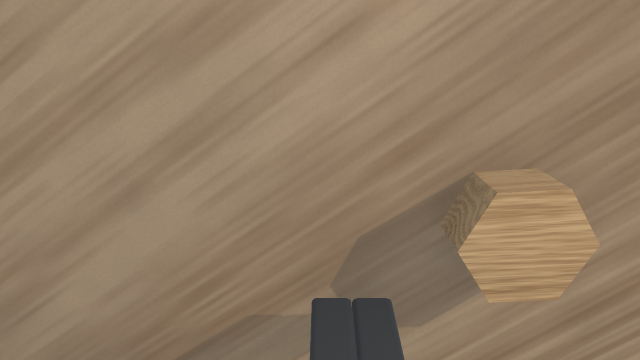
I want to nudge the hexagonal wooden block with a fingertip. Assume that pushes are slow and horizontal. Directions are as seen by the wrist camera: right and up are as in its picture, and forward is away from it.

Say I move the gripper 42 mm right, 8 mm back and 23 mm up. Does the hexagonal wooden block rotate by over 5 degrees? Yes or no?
No

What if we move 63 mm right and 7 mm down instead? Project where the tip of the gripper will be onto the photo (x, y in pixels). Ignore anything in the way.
[536, 333]
